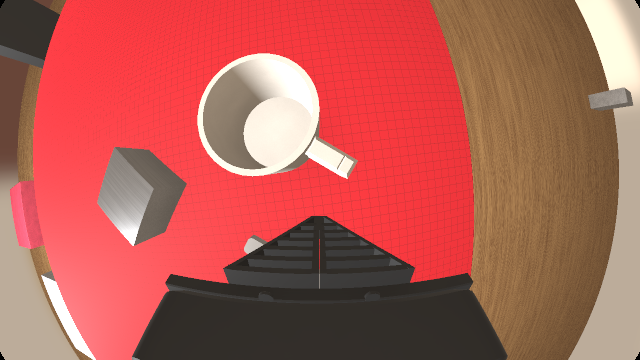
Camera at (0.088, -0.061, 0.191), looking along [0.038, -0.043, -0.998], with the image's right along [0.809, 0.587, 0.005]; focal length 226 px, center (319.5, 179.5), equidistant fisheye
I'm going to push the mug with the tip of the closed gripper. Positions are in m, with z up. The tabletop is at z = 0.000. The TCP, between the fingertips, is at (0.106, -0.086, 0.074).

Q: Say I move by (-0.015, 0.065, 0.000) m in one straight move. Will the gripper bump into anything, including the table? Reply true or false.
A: false

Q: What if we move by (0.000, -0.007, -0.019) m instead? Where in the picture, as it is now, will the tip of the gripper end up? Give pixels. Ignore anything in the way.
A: (312, 224)

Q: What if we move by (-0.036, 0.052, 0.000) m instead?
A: (321, 105)
